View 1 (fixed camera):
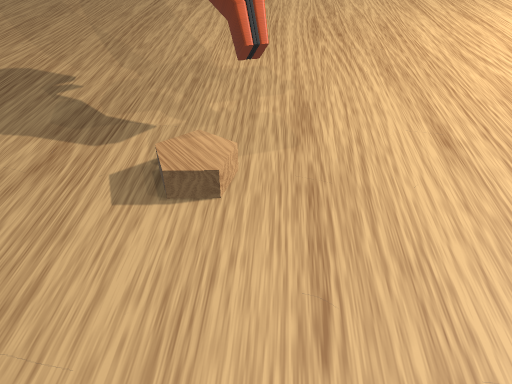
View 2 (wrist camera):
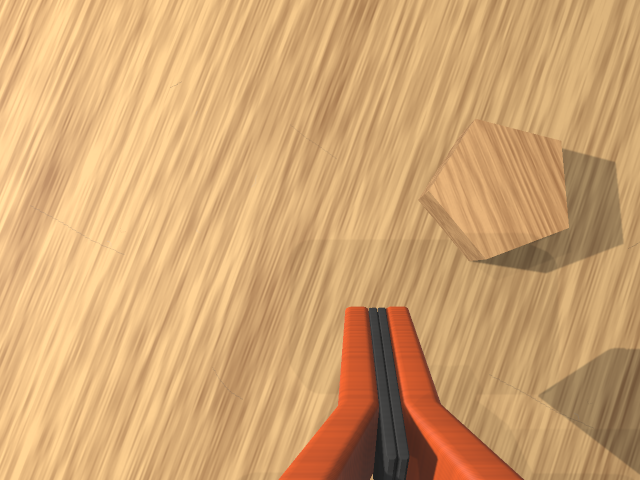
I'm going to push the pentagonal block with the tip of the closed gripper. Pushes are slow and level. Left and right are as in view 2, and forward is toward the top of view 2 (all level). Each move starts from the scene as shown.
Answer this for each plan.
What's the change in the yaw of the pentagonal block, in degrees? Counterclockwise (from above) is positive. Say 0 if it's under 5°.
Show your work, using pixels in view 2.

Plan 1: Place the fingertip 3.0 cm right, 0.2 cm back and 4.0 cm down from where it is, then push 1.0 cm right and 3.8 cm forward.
Center of mass: (494, 192)
Path: (459, 331) to (489, 208)
The line of the push goes through the center of mass.
That leaves almost no lever to turn it.
Answer: 0

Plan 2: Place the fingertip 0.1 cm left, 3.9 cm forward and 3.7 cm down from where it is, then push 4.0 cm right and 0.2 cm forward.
Center of mass: (494, 192)
Path: (356, 197) to (489, 190)
The line of the push goes through the center of mass.
That leaves almost no lever to turn it.
Answer: 0
